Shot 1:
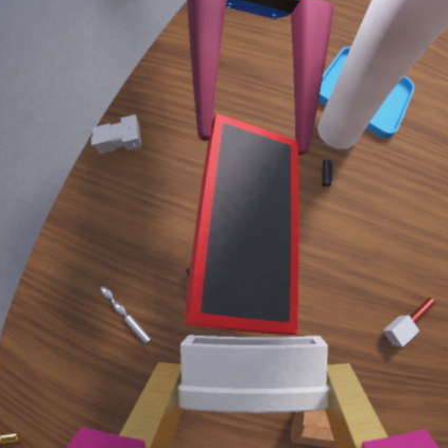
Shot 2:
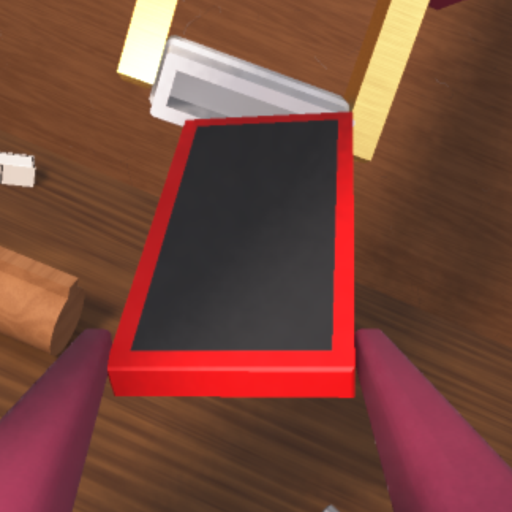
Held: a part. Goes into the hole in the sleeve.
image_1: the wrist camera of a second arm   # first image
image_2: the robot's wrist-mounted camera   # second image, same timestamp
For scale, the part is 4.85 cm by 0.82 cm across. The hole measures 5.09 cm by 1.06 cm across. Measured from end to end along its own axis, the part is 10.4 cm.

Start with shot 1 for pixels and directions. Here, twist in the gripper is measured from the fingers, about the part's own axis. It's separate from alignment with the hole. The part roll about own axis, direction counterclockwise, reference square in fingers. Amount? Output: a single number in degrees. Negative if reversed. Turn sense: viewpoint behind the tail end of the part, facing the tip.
6
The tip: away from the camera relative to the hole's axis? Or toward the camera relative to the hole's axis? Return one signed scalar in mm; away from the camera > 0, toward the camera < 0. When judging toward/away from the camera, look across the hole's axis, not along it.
1
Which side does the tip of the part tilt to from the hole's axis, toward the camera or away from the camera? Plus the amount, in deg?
toward, 17 degrees
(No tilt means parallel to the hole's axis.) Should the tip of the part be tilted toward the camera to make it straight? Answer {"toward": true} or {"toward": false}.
{"toward": false}
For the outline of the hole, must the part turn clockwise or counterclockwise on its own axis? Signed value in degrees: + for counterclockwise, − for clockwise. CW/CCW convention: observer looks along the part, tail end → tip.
-25
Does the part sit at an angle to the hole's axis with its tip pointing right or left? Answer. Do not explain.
left
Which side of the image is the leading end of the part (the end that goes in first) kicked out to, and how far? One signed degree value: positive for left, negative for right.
3°
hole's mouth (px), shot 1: (254, 342)
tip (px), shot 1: (242, 331)
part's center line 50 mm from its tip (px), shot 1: (249, 222)
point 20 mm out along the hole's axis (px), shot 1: (254, 296)
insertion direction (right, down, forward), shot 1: [-0.01, 0.98, -0.20]
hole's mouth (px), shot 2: (253, 117)
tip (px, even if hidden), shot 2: (269, 127)
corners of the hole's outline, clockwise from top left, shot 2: (176, 70), (339, 128), (325, 162), (165, 106)
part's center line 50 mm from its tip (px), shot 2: (253, 225)
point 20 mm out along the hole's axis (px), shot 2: (257, 133)
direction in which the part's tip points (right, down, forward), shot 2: [0.11, -0.69, 0.72]
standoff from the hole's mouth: 5 mm
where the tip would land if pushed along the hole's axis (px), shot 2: (267, 124)
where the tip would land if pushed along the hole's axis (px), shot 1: (242, 341)
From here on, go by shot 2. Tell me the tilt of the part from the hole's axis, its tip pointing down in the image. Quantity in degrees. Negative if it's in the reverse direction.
-15
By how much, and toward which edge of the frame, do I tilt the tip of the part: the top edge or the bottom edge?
15° toward the bottom edge
